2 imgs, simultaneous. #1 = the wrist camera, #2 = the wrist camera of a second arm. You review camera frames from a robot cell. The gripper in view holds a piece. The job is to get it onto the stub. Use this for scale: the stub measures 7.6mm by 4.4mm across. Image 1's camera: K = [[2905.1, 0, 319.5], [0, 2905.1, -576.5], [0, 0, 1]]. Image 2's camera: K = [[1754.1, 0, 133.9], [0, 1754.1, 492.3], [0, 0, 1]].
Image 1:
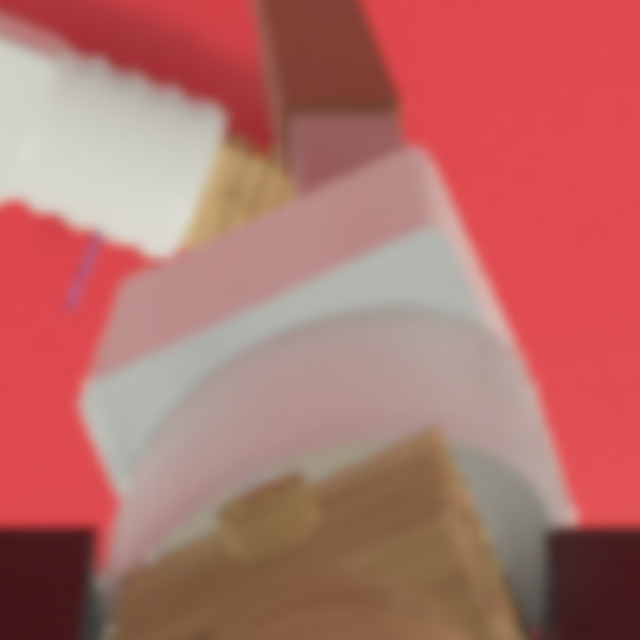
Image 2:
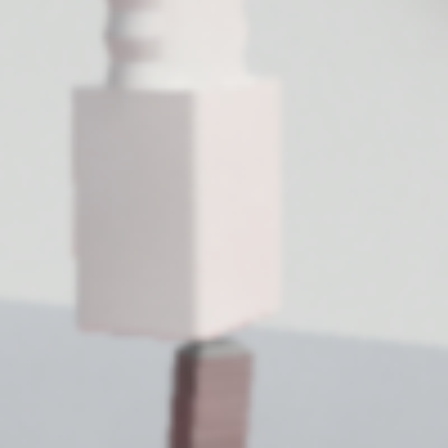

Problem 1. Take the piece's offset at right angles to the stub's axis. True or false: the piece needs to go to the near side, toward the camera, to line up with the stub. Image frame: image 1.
False
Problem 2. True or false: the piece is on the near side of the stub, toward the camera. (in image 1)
True
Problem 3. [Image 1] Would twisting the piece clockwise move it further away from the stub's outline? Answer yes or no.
No
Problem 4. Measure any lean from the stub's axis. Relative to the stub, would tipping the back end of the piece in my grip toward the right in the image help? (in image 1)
Yes
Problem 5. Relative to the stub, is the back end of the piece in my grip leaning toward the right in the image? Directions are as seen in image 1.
No
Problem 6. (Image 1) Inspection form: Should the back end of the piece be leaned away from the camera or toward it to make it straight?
The back end should be leaned 5° away from the camera.
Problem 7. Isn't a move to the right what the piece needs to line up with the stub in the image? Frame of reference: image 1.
Yes
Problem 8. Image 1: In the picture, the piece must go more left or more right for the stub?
More right
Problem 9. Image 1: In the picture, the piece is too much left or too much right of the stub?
Too much left
